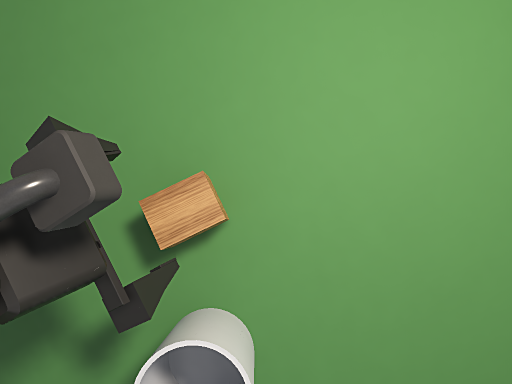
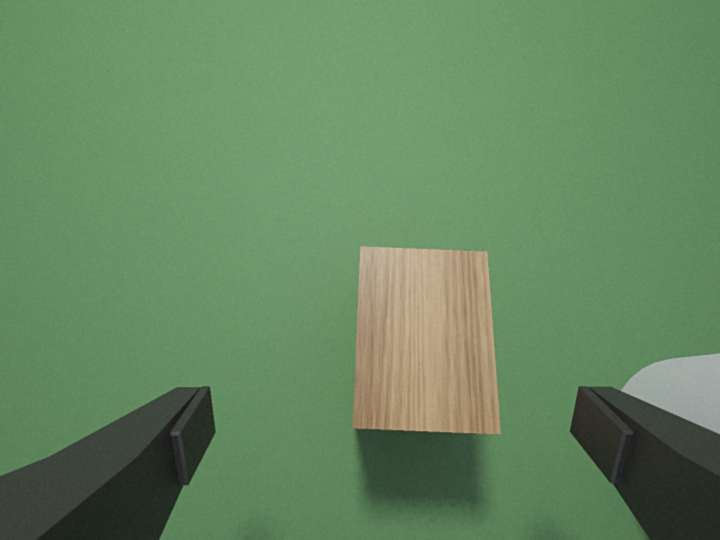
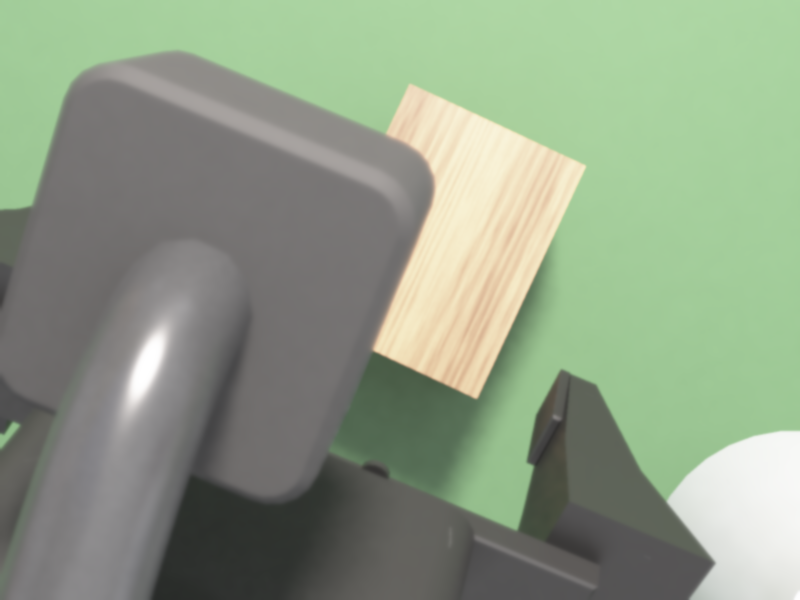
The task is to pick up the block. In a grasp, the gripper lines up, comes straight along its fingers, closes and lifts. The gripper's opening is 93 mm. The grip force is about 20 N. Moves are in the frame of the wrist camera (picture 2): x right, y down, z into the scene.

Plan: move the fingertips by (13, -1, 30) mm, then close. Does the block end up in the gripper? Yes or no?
Yes

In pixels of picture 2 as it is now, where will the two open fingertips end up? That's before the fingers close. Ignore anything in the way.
(286, 373) and (560, 373)

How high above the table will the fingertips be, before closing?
43 mm

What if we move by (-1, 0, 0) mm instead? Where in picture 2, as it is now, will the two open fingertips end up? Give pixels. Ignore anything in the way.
(208, 409) and (567, 408)

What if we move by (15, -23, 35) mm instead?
(296, 307) and (559, 307)

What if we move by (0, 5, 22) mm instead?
(241, 398) and (532, 398)

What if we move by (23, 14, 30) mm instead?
(317, 415) and (590, 415)

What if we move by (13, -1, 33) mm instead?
(288, 370) and (556, 370)
